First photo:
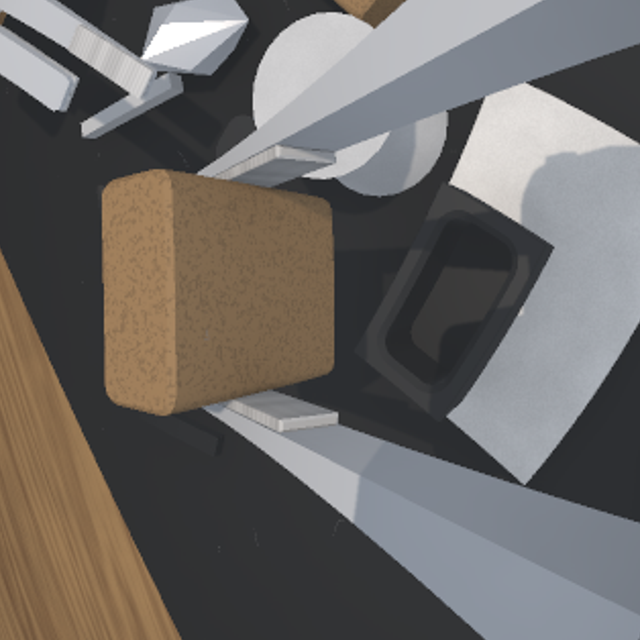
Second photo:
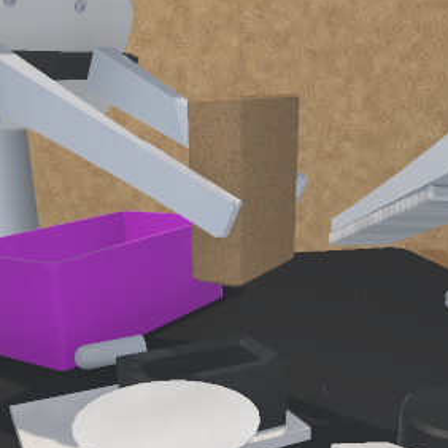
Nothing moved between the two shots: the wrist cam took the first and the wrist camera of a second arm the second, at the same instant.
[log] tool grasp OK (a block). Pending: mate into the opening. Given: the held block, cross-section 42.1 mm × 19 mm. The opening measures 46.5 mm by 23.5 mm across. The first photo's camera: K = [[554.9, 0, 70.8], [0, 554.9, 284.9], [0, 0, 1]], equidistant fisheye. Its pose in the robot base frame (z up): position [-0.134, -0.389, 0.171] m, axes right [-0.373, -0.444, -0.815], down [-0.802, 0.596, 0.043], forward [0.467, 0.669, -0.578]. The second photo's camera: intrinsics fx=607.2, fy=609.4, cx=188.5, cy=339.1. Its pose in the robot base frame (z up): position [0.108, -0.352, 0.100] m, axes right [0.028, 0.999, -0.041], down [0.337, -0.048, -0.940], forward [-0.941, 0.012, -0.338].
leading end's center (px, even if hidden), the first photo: (303, 286)
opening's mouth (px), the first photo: (445, 303)
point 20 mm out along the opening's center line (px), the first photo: (424, 309)
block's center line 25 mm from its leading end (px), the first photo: (240, 289)
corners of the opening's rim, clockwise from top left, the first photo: (450, 209), (518, 253), (434, 394), (376, 347)
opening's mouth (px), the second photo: (199, 357)
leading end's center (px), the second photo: (245, 268)
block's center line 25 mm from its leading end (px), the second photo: (246, 193)
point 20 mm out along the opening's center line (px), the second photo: (197, 309)
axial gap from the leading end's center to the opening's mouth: 39.8 mm
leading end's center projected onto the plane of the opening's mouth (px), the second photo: (246, 375)
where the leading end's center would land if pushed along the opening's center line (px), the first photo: (367, 280)

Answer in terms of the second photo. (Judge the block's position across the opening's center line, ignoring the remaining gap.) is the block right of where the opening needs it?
yes

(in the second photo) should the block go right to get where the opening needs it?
no

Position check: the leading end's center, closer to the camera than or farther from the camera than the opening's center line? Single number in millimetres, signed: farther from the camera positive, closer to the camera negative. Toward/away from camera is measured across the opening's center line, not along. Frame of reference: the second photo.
-19.0

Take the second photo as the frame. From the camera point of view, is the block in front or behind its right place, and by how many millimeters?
In front, 19.0 mm

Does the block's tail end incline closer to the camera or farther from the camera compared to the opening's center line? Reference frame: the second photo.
closer

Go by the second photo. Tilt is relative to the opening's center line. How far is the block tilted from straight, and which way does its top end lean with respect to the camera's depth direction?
2.1 degrees, top end toward the camera

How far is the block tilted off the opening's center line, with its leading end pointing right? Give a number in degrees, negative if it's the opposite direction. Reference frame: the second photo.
-0.6

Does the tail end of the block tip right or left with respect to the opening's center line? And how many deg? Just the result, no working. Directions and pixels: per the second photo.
0.6° right

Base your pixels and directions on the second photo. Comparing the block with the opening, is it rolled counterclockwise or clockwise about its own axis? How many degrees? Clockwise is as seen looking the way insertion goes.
32.9° counterclockwise
